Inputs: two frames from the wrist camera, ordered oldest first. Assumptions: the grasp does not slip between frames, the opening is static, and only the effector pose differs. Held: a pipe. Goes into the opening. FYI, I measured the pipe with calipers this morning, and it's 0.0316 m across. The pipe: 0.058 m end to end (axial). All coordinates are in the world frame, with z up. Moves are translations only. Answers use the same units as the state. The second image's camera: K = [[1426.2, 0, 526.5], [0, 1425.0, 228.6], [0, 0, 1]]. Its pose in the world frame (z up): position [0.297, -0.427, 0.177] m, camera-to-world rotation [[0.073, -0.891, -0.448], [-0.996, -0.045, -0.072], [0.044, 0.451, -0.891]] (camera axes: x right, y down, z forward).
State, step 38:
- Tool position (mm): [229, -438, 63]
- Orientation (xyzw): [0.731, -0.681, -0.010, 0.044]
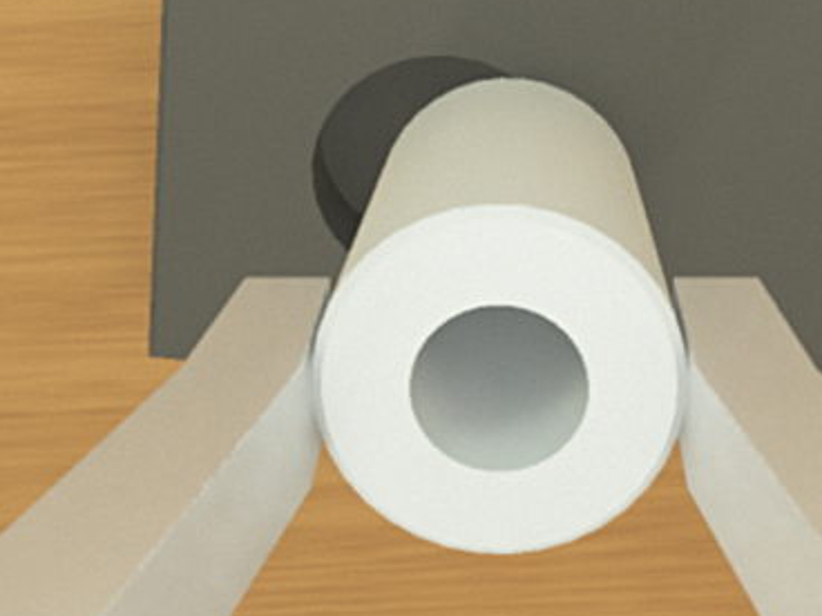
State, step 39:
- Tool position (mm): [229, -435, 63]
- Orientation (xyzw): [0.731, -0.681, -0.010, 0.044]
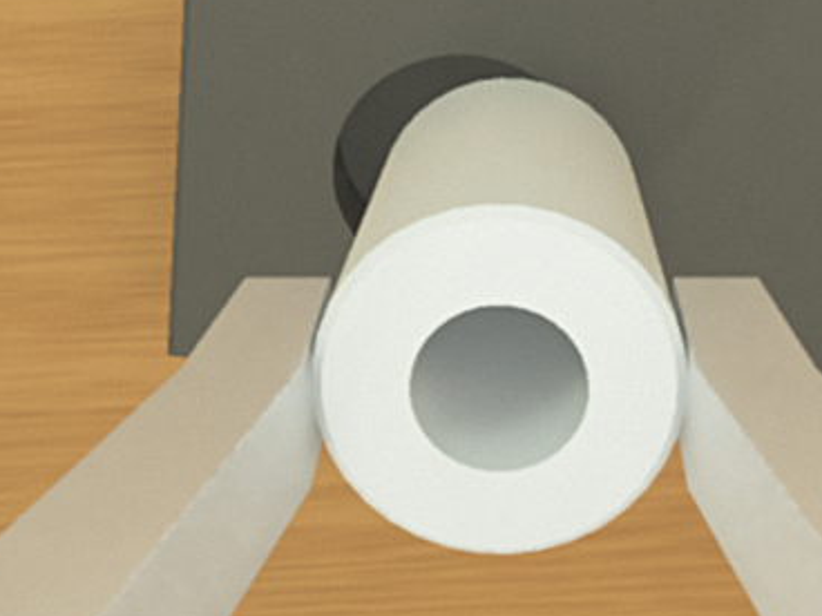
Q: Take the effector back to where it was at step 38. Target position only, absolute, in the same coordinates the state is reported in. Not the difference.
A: [229, -438, 63]
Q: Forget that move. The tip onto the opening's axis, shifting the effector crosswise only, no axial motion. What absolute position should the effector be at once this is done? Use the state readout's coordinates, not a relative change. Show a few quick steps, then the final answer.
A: Now at [229, -435, 63]
Move by [1, 6, 0]
x: 229 + 1 = 230
y: -435 + 6 = -429
z: 63 + 0 = 63
Answer: [230, -429, 63]
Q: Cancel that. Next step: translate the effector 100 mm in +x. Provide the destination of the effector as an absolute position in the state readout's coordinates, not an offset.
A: [329, -435, 63]
